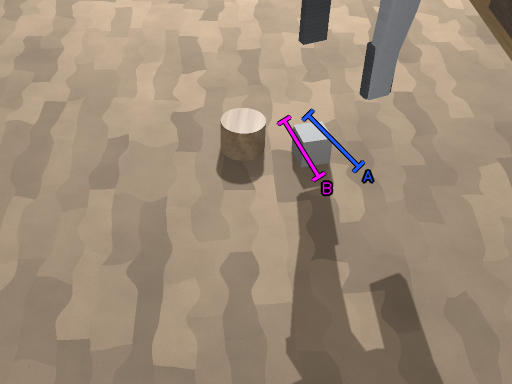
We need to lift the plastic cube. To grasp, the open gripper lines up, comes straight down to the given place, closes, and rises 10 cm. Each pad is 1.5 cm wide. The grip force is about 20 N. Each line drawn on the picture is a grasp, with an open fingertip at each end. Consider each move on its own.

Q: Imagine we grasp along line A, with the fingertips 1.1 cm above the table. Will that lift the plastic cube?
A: Yes.

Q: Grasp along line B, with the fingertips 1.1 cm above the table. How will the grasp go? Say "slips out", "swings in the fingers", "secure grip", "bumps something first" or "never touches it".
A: secure grip
